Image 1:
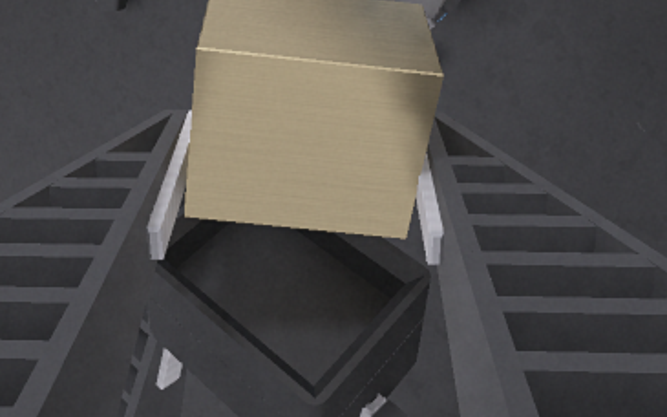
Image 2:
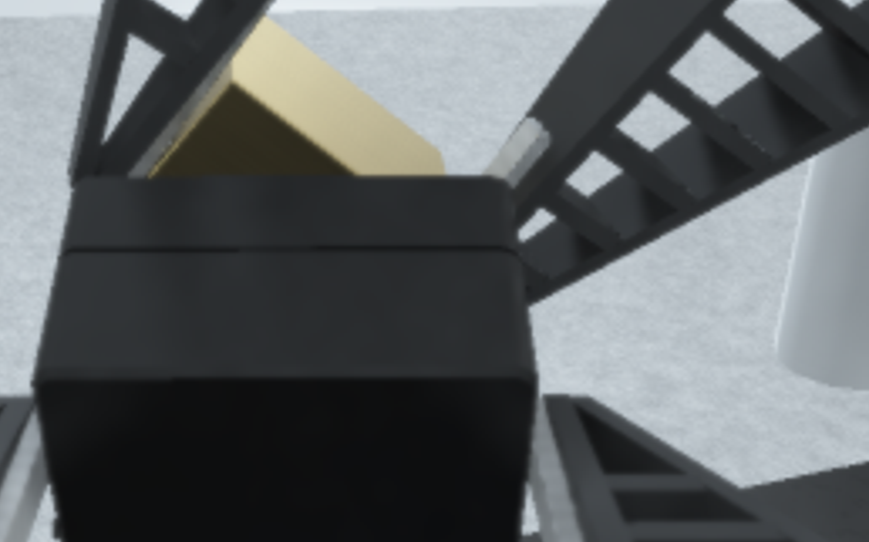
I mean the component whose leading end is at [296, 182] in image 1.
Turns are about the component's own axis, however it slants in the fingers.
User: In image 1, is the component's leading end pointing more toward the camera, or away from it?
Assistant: away
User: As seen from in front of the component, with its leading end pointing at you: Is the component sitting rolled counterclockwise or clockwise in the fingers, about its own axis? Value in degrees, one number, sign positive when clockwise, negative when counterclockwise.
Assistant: 2
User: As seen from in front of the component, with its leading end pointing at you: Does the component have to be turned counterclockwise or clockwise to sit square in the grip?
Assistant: counterclockwise
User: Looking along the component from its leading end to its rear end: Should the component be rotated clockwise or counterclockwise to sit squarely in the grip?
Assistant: counterclockwise
